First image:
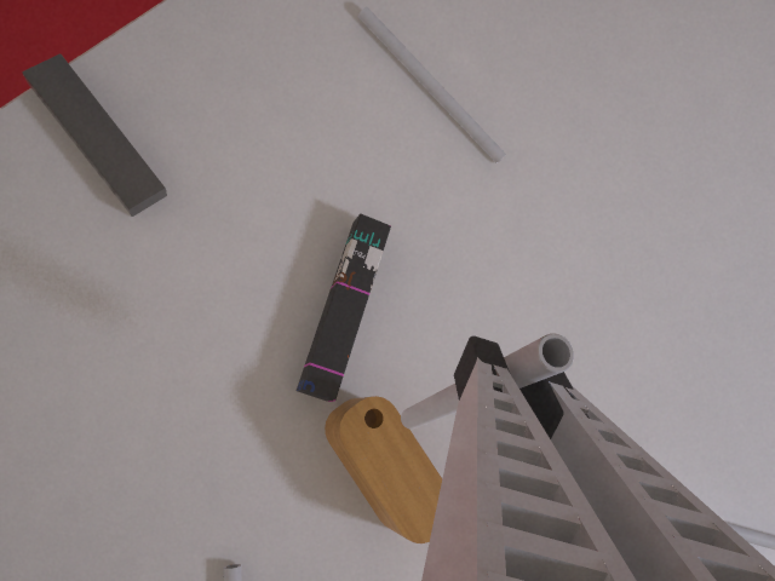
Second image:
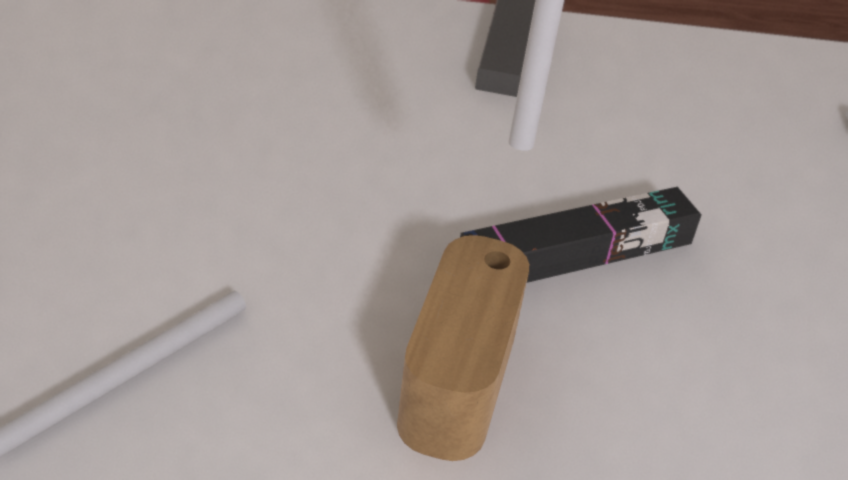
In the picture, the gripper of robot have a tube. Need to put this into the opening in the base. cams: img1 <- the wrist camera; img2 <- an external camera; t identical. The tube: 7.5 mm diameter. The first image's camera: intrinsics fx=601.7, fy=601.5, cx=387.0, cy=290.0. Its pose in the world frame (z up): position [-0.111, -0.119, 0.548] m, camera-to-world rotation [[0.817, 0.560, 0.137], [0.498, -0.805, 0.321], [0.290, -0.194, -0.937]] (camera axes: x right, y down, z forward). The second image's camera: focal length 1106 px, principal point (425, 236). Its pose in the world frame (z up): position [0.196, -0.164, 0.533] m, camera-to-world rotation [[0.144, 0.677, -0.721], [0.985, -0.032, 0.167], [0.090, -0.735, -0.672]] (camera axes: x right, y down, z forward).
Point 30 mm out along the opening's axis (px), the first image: (395, 418)
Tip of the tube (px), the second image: (521, 143)
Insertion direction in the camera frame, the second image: [-0.09, 0.73, 0.67]
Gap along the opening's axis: 47.1 mm
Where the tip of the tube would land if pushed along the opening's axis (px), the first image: (375, 417)
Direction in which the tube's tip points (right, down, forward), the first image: [-0.21, 0.31, 0.93]

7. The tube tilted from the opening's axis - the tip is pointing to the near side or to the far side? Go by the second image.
Near side
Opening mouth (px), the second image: (497, 260)
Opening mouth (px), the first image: (374, 418)
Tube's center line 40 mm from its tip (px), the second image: (546, 15)

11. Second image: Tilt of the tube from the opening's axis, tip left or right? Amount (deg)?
Left, 1°
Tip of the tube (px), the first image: (410, 418)
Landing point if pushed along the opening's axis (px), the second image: (499, 261)
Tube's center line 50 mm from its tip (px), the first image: (454, 398)
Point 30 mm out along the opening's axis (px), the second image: (510, 188)

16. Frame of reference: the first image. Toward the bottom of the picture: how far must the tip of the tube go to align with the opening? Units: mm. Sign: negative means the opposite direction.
0.3
